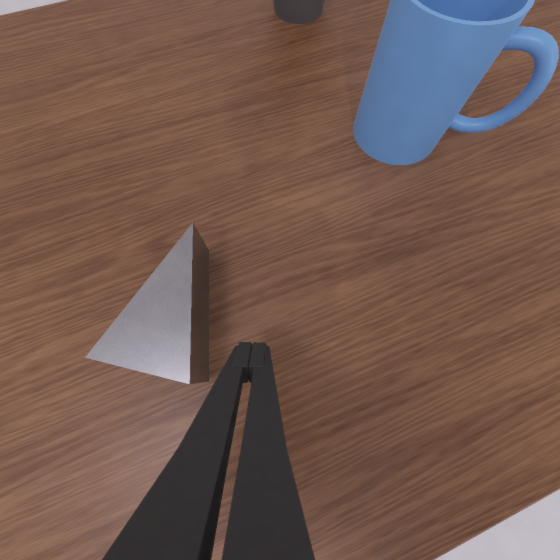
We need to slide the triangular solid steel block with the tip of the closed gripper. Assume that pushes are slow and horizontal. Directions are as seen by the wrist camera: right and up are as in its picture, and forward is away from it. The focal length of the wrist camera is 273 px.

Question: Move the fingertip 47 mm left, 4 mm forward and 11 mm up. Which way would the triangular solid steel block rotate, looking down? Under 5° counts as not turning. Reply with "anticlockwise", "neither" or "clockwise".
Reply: clockwise

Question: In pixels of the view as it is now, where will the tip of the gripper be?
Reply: (166, 326)
